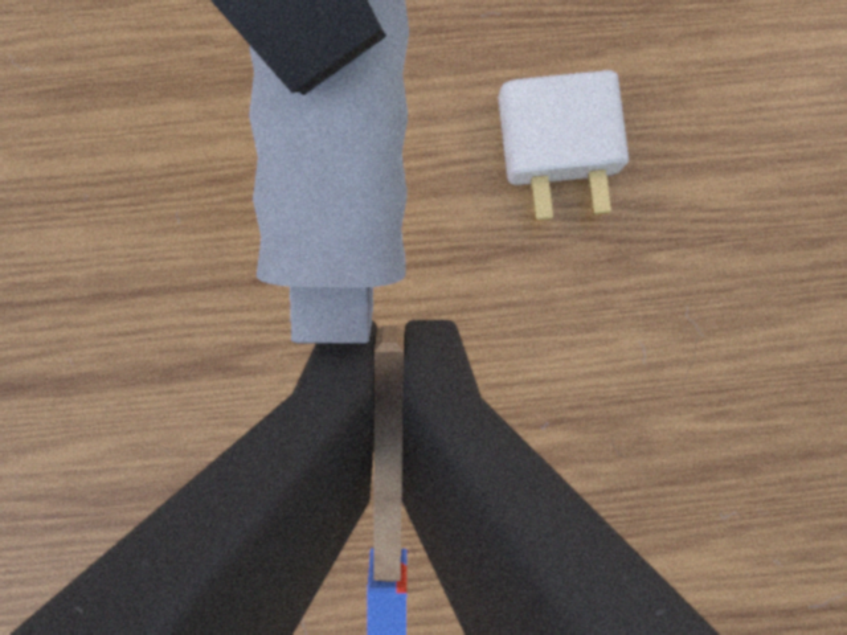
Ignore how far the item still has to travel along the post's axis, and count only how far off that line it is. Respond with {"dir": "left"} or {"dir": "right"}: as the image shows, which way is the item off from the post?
{"dir": "left"}
